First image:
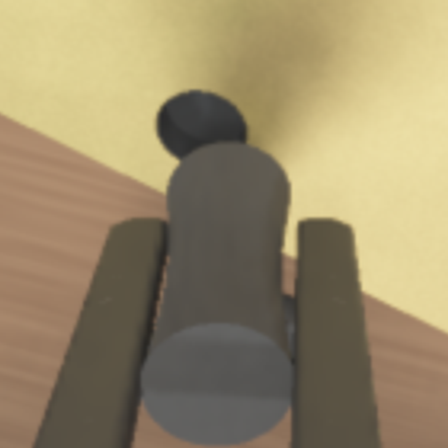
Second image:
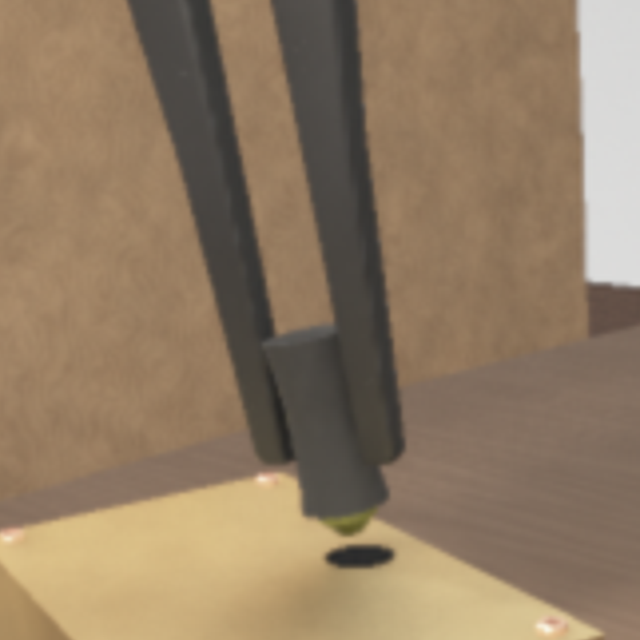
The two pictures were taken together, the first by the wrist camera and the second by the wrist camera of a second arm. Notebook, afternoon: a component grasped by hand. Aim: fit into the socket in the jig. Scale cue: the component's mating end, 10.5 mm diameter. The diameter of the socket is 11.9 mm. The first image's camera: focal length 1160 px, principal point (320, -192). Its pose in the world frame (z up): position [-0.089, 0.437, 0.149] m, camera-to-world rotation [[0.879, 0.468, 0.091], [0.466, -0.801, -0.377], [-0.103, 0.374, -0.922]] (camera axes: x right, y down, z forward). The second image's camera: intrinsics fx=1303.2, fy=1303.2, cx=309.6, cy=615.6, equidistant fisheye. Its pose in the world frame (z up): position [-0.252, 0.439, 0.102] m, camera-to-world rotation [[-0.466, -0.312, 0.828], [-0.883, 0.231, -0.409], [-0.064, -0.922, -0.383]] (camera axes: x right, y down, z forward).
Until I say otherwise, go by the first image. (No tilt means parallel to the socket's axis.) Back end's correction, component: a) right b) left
b

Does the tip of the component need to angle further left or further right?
Further right

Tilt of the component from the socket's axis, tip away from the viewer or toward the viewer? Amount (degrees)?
Away, 6 deg

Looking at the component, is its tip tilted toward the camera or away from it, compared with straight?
away

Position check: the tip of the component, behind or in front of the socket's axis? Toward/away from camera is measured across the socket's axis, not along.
Behind

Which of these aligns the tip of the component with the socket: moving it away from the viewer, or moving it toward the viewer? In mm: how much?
Toward, 3.0 mm

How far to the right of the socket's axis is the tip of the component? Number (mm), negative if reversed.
5.2

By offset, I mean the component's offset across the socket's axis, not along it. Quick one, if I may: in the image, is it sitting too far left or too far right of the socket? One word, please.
right
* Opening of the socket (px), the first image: (201, 129)
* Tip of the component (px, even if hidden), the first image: (230, 169)
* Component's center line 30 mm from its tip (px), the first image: (220, 343)
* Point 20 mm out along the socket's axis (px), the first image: (167, 238)
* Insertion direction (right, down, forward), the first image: [0.10, -0.37, 0.92]
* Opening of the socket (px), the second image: (360, 556)
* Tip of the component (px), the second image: (351, 532)
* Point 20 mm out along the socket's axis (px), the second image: (354, 443)
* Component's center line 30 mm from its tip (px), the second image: (315, 366)
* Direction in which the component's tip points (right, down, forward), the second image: [0.21, 0.91, 0.35]
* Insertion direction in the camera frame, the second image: [0.06, 0.92, 0.38]
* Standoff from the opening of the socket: 2.4 mm
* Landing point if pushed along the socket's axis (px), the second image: (352, 545)
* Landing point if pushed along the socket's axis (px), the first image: (233, 157)

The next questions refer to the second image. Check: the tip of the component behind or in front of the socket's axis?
Behind
